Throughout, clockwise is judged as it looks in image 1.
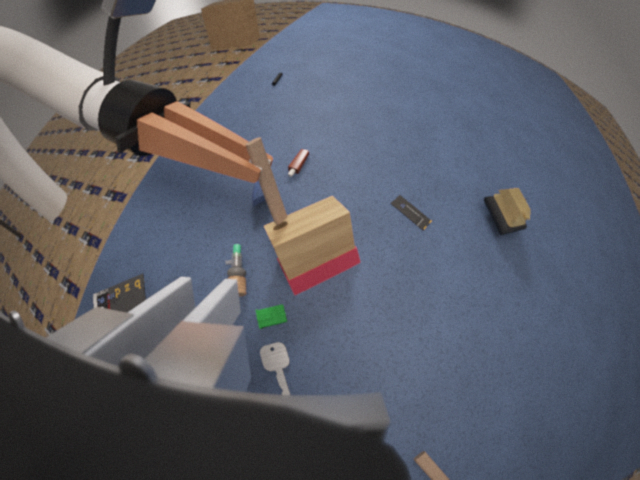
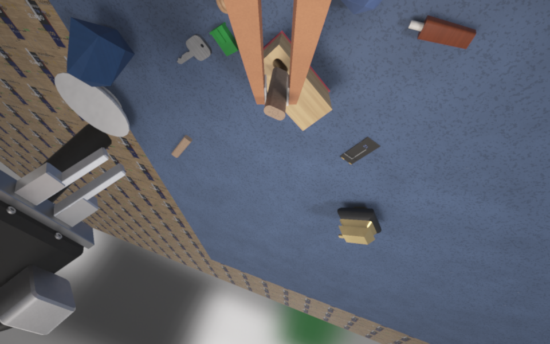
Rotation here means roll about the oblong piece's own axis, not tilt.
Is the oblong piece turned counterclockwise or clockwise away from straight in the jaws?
Clockwise
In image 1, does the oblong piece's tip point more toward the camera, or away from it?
Away
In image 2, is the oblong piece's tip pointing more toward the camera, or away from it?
Away
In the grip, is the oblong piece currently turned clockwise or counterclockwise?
Clockwise
